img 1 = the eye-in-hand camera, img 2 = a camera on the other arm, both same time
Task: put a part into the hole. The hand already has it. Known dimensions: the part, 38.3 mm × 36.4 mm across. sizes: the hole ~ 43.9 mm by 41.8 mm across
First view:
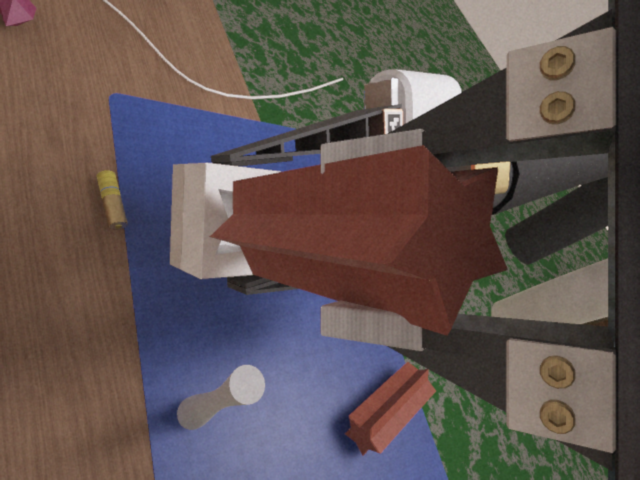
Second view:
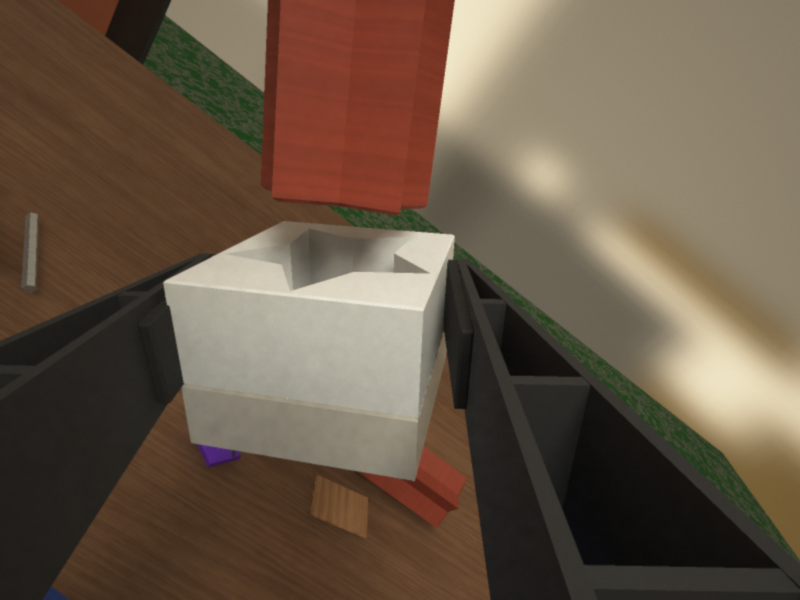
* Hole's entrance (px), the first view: [256, 222]

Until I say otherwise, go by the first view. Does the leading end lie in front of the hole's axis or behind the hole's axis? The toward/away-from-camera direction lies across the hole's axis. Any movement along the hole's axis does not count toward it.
In front

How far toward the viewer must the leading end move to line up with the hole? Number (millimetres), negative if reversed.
-6

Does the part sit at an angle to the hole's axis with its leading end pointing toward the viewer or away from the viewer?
Away

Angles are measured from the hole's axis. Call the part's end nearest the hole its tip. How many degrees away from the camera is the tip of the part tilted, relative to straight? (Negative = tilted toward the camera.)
7.6°
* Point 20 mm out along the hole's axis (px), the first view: [282, 227]
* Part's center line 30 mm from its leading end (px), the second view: [355, 51]

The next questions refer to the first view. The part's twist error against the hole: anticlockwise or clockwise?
The twist error is clockwise.
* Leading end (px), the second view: [342, 201]
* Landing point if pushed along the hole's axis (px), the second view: [343, 245]

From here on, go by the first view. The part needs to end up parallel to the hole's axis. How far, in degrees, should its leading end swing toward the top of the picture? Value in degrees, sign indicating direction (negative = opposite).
3.0

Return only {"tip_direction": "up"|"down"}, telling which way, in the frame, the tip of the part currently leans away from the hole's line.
{"tip_direction": "down"}
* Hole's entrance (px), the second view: [335, 253]
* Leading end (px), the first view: [255, 225]
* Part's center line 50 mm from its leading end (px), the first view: [323, 229]
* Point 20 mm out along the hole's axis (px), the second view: [332, 156]
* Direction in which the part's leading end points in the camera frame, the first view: [-0.55, -0.06, 0.84]
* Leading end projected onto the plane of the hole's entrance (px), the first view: [243, 222]

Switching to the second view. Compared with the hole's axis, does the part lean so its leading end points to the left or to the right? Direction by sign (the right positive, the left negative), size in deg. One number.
-6.1
